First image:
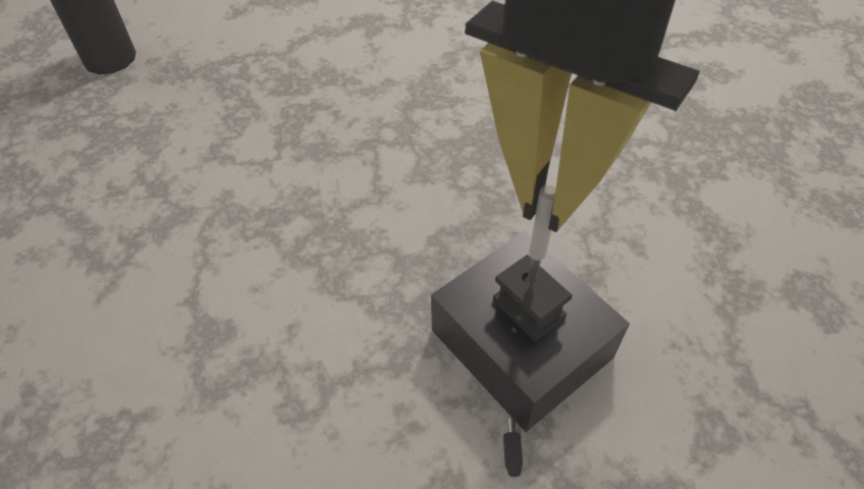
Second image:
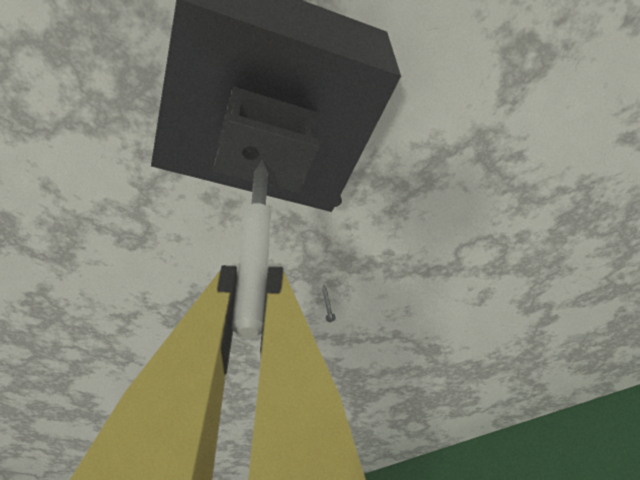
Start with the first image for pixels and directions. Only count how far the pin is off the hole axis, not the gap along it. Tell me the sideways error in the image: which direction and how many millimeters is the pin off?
Right, 3.1 mm
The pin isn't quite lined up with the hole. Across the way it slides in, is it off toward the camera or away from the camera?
toward
